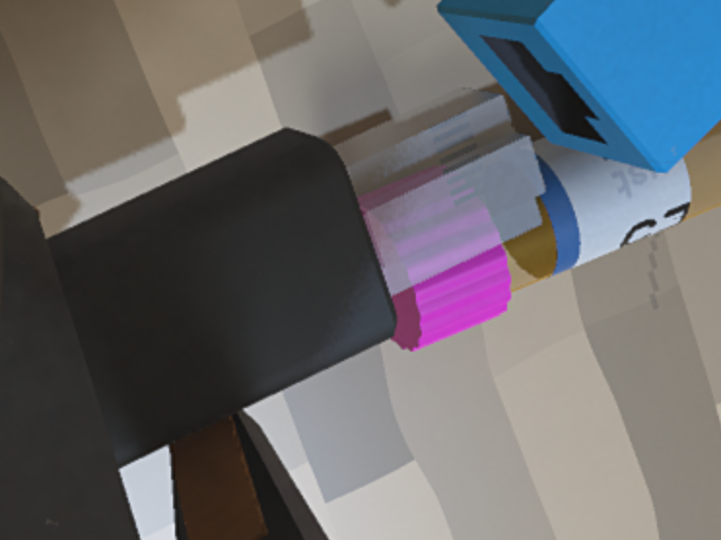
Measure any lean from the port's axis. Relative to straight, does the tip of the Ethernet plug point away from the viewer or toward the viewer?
away
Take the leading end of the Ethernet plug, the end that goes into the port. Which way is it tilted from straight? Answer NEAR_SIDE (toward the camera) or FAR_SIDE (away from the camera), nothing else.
FAR_SIDE
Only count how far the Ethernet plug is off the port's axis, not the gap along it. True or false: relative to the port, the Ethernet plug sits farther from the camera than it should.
True
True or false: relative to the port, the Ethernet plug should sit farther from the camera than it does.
False
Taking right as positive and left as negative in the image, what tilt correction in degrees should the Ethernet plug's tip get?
-19°
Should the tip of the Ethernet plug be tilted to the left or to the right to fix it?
The tip should be tilted to the left.
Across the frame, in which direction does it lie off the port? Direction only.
right
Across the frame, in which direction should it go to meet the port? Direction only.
left
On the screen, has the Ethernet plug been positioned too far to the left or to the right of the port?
It has been positioned too far to the right.
